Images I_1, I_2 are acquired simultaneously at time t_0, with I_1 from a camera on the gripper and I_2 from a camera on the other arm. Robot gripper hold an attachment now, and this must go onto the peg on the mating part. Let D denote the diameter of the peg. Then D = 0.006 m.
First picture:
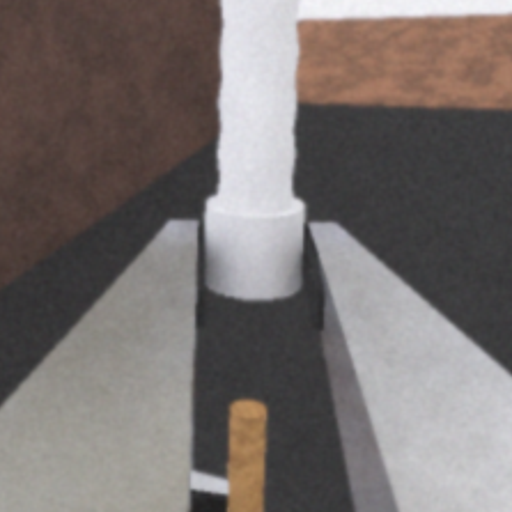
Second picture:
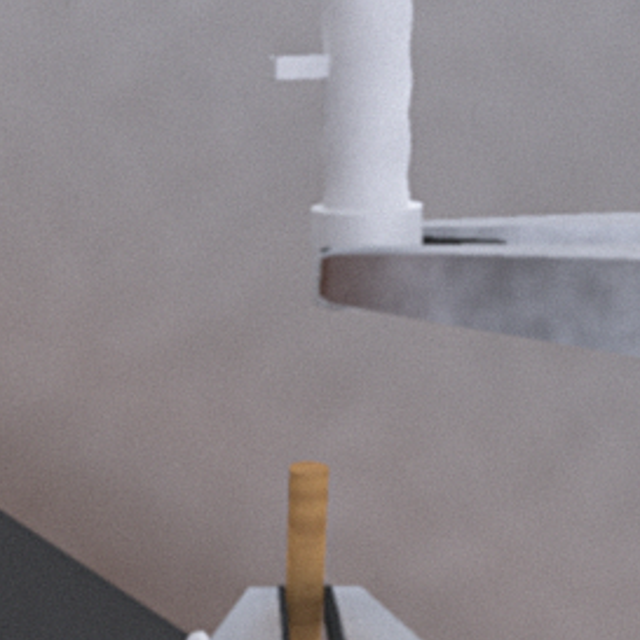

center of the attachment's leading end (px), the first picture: (252, 283)
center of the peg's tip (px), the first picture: (248, 409)
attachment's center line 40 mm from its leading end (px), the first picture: (259, 28)
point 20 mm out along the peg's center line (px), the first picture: (251, 299)
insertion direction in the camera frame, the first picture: [-0.01, 0.97, 0.23]
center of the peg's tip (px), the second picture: (309, 468)
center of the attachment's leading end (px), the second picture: (366, 300)
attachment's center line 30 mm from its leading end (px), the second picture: (366, 71)
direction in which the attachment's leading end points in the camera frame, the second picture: [0.05, 0.93, 0.37]
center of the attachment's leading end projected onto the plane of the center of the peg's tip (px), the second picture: (356, 470)
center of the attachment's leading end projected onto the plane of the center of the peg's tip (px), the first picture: (248, 431)
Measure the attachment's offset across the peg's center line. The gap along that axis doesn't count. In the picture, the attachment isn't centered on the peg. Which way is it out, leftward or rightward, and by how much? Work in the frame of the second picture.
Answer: Rightward, 7 mm
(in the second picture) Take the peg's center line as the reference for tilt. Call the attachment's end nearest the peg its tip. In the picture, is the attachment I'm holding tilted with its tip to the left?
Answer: No
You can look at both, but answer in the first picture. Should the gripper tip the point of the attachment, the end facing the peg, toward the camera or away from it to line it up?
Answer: Away from it
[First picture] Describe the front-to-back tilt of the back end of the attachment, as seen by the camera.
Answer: Leaning away from the camera
